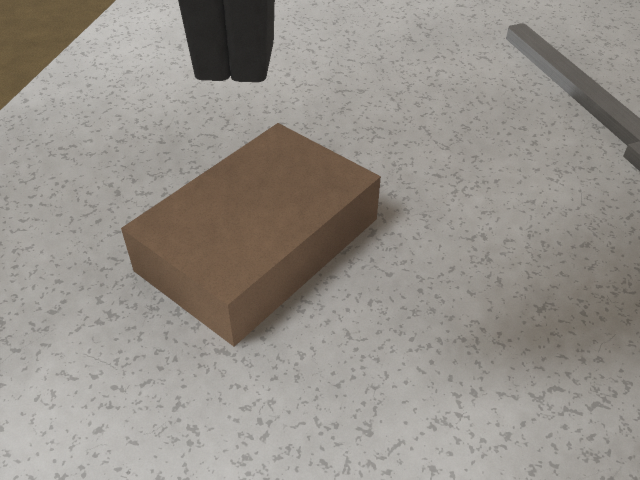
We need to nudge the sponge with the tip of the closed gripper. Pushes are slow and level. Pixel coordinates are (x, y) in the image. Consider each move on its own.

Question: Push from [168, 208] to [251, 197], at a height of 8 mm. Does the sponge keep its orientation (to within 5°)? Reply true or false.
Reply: false

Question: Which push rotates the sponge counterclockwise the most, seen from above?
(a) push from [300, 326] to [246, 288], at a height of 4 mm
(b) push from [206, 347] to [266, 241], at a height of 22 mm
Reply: (b)

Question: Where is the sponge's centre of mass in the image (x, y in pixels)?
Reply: [258, 223]
